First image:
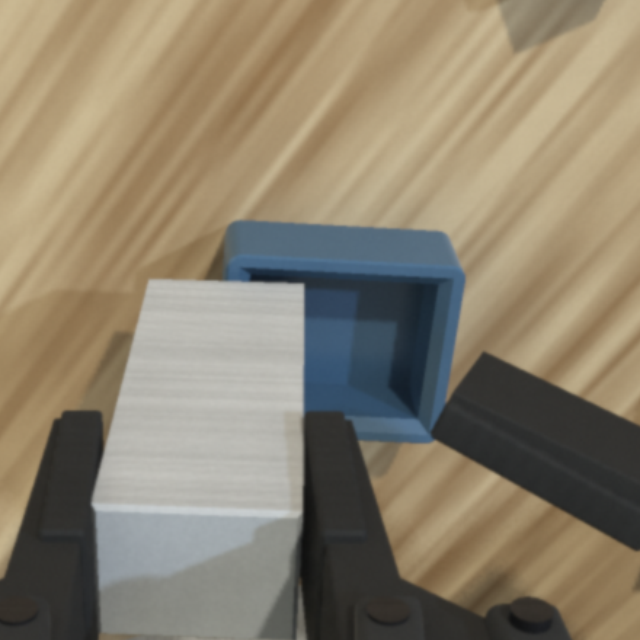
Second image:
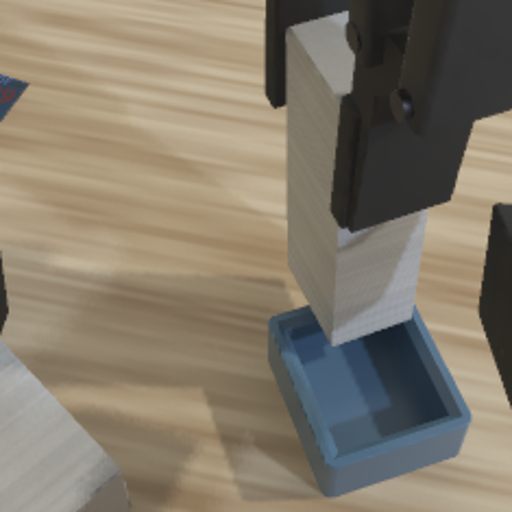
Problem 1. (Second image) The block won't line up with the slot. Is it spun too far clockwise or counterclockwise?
It's spun 3° too far counterclockwise.
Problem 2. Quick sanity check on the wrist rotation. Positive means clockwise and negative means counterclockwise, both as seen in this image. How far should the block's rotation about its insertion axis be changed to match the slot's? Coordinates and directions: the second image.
3°
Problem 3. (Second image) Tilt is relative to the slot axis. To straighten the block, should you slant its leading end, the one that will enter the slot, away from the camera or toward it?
away
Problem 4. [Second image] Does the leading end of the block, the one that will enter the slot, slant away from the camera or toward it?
toward
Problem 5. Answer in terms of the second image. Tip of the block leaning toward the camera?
Yes
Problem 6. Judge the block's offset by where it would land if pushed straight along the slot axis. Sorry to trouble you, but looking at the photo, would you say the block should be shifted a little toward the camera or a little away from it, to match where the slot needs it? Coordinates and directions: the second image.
toward
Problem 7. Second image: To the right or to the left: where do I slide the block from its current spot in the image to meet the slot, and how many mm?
To the right, 6.7 mm
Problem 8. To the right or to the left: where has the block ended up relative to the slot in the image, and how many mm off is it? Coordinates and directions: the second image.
To the left, 6.7 mm
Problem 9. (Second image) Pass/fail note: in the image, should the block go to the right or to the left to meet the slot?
To the right
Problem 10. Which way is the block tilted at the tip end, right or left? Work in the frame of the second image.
Right
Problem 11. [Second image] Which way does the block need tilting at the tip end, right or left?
Left
